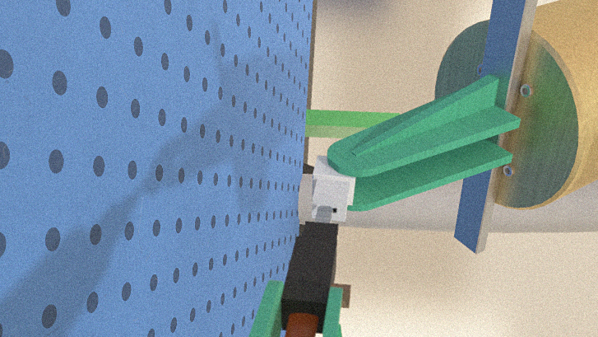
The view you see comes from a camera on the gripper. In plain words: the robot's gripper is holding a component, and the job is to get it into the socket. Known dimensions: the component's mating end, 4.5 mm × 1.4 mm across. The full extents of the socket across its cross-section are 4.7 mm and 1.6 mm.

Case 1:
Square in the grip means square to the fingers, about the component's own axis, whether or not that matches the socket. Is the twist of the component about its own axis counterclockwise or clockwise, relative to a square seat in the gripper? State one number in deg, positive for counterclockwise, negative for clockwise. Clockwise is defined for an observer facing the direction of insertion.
2

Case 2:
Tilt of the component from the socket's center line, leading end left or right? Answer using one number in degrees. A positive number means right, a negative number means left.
0

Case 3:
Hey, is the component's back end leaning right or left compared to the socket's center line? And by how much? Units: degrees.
0 deg

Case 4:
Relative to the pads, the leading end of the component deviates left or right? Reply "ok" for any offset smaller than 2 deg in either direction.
ok

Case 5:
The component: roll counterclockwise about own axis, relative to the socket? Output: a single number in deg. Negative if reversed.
2

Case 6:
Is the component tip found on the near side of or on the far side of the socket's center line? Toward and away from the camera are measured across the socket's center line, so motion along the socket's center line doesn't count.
Near side

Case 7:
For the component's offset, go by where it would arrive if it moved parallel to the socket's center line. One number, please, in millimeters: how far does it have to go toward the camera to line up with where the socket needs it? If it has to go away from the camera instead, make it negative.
-3.7 mm
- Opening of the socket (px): (329, 209)
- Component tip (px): (325, 207)
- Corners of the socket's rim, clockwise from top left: (321, 206), (336, 208), (336, 212), (321, 211)
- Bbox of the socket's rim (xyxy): [321, 206, 336, 212]
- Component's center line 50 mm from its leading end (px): (301, 331)
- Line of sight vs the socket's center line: 35 deg
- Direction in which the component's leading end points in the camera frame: [0.10, -0.57, 0.81]
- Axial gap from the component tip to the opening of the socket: 4.3 mm
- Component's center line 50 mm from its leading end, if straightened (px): (301, 331)
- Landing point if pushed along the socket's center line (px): (327, 199)
